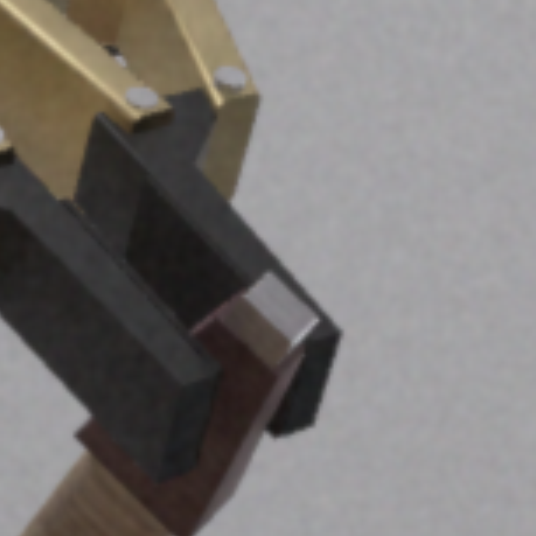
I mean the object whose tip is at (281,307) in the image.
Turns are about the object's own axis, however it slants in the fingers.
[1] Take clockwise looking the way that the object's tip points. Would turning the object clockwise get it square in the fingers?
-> no
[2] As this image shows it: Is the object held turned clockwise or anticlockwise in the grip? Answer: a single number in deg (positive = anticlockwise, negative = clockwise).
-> 22
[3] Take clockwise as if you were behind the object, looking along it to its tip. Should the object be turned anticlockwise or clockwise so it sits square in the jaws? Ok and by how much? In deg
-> 22° anticlockwise
